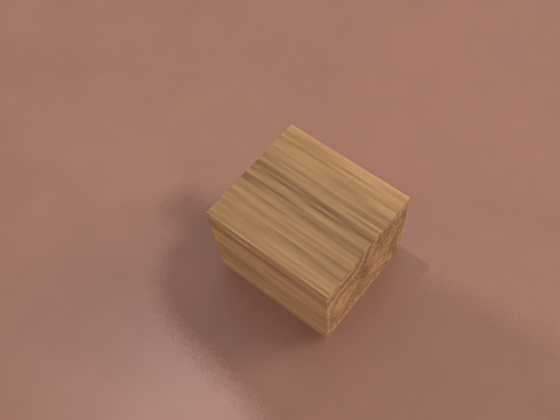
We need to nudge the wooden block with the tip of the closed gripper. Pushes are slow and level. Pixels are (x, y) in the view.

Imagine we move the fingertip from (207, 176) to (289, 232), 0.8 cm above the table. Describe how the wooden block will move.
It slides along with almost no turn.
